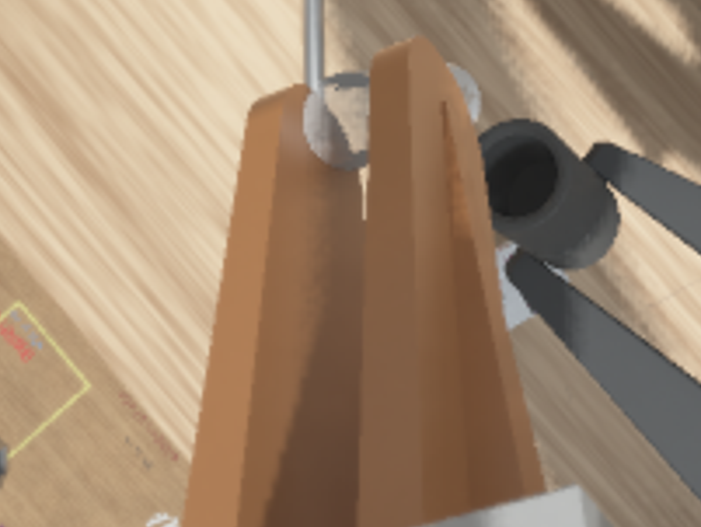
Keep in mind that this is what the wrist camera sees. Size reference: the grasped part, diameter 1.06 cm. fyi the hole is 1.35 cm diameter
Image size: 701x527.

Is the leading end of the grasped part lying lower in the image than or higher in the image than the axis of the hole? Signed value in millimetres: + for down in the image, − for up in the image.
-2.8
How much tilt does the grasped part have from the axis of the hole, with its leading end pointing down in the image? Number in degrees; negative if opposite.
-21
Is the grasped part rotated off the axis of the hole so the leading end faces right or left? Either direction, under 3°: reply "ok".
Left
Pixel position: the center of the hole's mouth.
[514, 173]
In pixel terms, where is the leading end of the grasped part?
[444, 101]
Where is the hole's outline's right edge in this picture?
[555, 169]
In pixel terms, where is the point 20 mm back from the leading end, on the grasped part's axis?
[401, 110]
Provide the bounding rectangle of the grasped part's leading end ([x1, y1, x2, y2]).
[412, 66, 478, 135]
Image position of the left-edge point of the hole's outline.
[474, 177]
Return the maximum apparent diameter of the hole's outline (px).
85
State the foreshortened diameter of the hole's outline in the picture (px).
78
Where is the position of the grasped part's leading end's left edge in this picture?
[412, 105]
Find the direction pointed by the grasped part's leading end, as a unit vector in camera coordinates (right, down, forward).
[0.28, 0.02, 0.96]
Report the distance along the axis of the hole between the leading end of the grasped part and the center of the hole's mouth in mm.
29.4 mm
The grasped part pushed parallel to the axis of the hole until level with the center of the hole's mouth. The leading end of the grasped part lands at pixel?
[510, 157]
